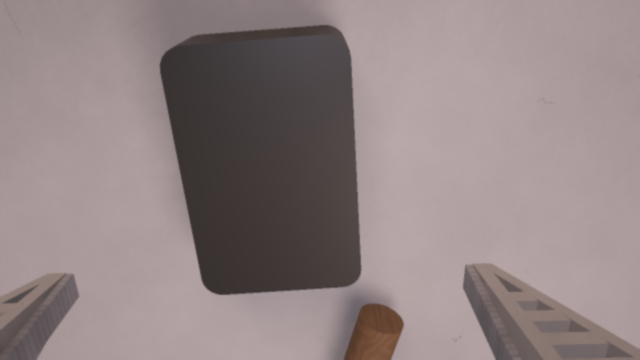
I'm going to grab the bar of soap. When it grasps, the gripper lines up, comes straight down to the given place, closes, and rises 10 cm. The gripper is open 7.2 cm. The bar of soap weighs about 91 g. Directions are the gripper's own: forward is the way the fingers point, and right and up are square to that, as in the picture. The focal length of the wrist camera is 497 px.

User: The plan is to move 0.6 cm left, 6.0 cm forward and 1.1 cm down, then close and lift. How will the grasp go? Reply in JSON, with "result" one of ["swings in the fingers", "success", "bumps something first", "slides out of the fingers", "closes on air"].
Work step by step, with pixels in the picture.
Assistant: Open fingertips: (151, 198) and (387, 193)
Their height above the table: 3.0 cm
Way in: clear.
Between the pads: nothing. They close 0.5 cm short of it.
Answer: {"result": "closes on air"}

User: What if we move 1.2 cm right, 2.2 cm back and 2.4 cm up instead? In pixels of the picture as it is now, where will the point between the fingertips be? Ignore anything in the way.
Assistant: (338, 215)

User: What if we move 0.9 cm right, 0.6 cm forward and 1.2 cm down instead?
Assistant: (319, 311)

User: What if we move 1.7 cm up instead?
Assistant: (264, 198)

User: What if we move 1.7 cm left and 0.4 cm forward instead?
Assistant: (182, 270)

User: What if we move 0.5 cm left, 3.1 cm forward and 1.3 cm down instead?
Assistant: (263, 253)
